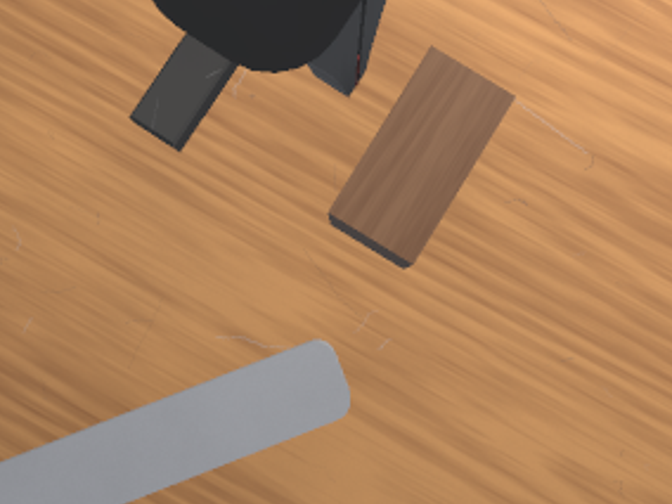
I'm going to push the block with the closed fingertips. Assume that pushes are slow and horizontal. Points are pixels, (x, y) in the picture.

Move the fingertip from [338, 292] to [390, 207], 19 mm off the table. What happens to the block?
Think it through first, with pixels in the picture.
In the picture, it goes mostly up.
The center of mass is at [416, 165].
The push's line passes through the center of mass.
Pushing up, through the center of mass, slides it with almost no turn.
Answer: It slides along with almost no turn.
